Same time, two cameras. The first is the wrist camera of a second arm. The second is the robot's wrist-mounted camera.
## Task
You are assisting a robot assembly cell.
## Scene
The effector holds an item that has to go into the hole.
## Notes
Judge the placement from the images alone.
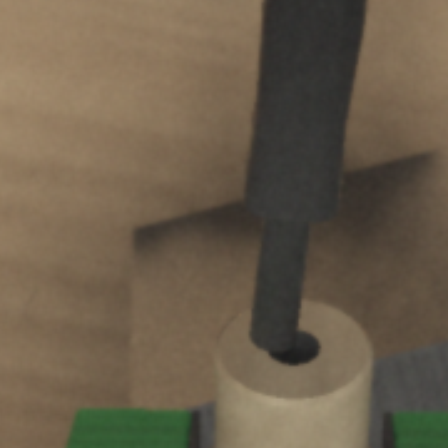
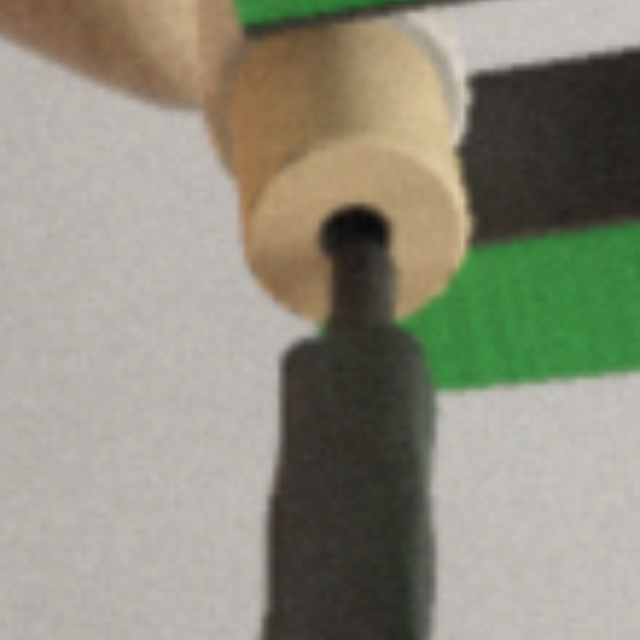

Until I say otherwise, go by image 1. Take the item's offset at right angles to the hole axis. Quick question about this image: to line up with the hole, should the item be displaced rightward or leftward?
It should be displaced rightward.
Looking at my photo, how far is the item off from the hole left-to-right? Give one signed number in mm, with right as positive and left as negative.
-1.6 mm
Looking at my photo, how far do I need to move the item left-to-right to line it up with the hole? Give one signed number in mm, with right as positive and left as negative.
+1.6 mm
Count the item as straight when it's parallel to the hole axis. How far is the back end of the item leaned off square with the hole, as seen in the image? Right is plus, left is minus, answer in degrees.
5.4°
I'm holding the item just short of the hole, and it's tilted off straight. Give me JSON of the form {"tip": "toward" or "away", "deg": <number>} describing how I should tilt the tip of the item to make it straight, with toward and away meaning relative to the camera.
{"tip": "away", "deg": 4.9}
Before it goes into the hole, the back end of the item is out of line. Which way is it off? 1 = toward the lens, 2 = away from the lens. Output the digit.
2
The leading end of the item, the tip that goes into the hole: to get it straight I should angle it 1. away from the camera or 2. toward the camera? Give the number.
1
